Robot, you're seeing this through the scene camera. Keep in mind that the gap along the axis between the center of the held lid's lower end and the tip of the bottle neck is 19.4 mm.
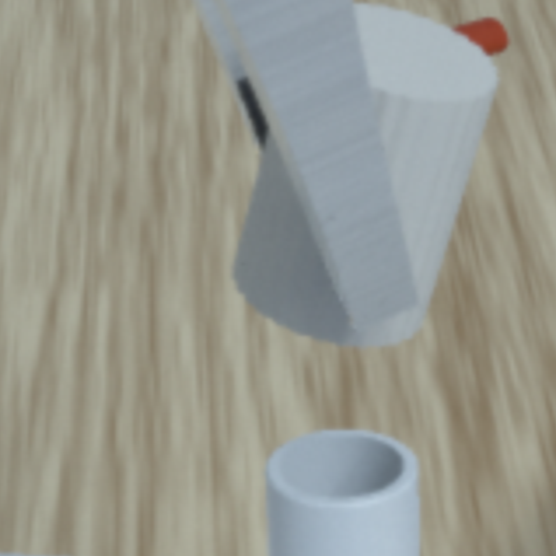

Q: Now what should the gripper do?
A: Swing the held lid's tail end 16° left and 3° away from the camera, pivoting on its leading end. Shift the held lid 0.0010 m right and 0.0061 m toward the camera. Then push it straight on.
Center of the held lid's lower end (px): [328, 293]
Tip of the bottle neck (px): [341, 465]
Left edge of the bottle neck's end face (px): [264, 467]
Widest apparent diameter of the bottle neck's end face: 153 px
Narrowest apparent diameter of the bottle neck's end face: 77 px
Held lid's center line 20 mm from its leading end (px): [372, 140]
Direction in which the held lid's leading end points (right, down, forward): [-0.26, 0.79, 0.55]
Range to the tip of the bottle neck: 32.6 cm
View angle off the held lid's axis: 62°
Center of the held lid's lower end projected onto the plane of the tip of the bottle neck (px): [332, 440]
